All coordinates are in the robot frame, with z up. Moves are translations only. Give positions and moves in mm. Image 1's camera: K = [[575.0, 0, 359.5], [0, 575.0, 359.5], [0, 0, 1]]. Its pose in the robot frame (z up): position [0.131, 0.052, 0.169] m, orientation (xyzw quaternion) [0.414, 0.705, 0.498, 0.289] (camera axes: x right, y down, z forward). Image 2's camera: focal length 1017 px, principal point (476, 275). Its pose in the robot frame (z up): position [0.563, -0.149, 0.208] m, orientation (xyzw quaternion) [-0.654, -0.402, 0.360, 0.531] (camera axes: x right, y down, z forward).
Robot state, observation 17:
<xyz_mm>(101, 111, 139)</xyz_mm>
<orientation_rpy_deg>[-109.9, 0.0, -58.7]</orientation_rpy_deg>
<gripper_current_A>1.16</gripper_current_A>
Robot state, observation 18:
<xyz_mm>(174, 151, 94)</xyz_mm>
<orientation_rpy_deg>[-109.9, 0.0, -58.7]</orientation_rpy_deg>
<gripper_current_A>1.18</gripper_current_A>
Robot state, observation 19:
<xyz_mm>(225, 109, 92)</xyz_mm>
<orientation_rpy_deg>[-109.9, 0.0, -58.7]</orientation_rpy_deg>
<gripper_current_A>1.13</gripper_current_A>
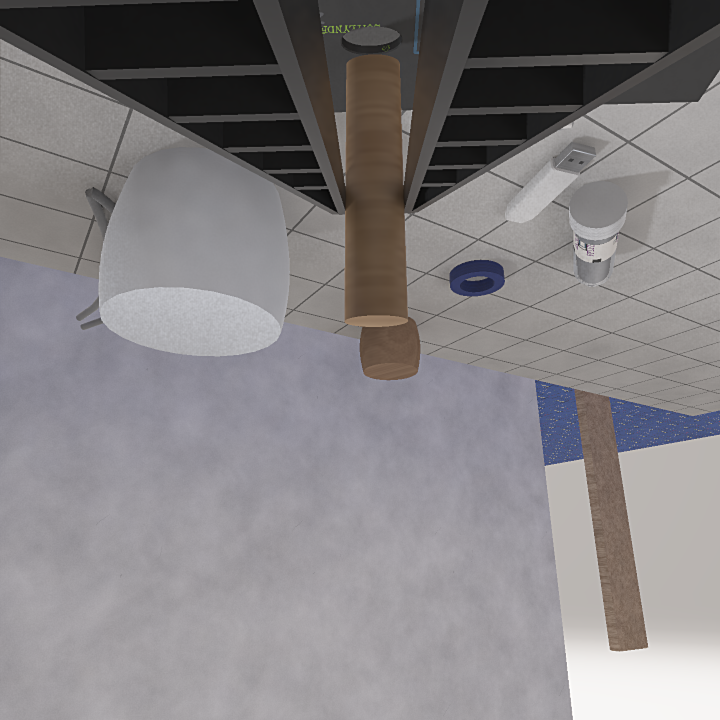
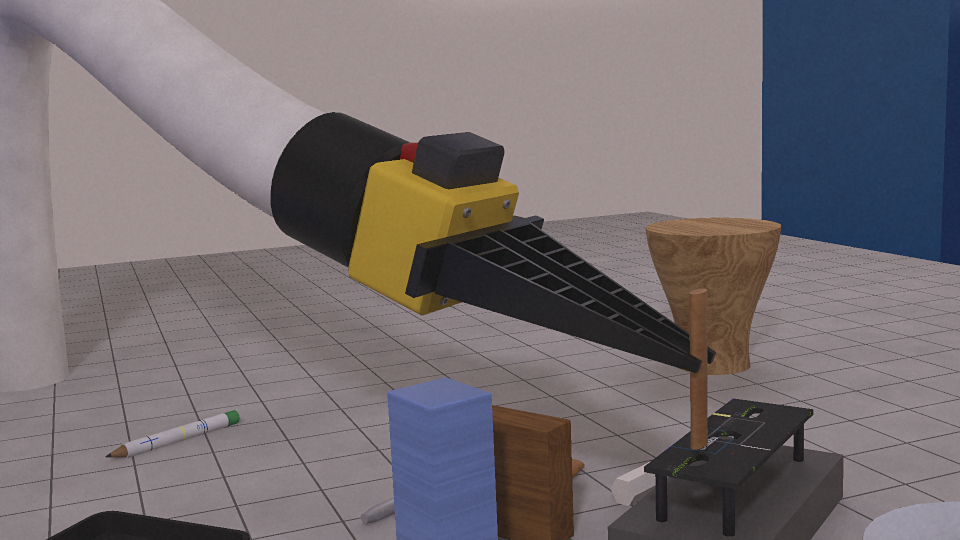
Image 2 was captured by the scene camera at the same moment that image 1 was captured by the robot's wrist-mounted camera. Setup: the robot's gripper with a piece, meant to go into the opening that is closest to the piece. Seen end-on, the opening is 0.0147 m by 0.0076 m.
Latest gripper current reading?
1.13 A

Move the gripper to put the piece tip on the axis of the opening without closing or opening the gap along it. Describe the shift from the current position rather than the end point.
(0, -1, 0)
